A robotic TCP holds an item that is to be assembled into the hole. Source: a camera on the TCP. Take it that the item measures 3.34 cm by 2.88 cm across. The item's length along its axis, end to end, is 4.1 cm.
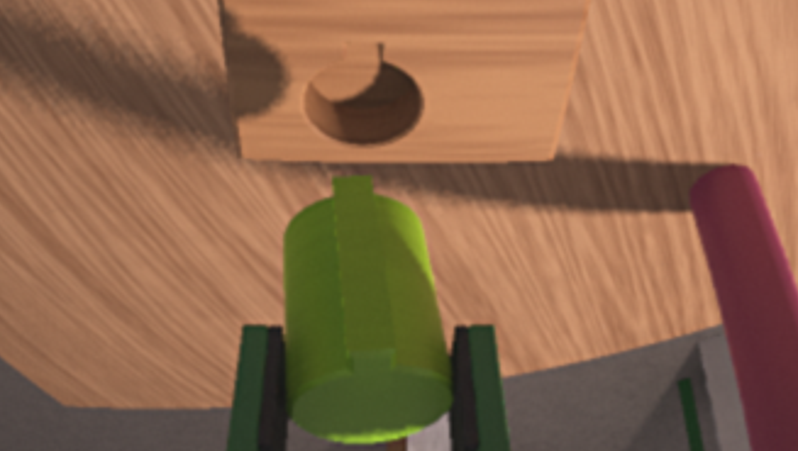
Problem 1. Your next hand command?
Tilt the item's back end 5 degrees to the left and 4 degrees further from the camera, pivoting on its leading end. Move the item 1.6 mm to the right. Then push it straight in.

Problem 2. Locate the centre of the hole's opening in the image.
(362, 105)

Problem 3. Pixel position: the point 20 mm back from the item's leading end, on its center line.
(361, 315)

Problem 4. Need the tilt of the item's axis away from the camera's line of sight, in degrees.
49 degrees

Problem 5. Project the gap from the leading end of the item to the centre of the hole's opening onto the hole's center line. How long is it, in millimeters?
40.9 mm

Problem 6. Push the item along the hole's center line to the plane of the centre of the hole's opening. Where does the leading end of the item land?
(355, 105)

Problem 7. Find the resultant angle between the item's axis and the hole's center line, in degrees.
7 degrees
